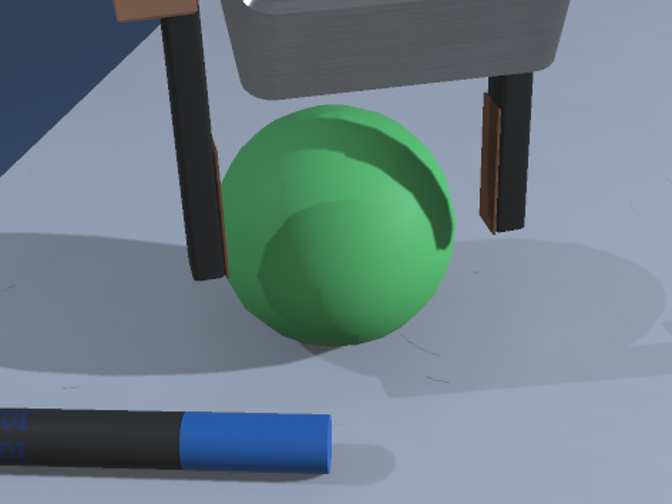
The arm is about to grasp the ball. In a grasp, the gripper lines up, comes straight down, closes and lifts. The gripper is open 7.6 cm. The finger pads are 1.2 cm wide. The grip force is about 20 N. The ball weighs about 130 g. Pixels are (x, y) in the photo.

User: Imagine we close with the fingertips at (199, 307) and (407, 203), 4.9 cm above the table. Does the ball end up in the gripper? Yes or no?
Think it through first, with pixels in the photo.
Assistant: Way in: a finger hits the ball at (394, 139).
Answer: No
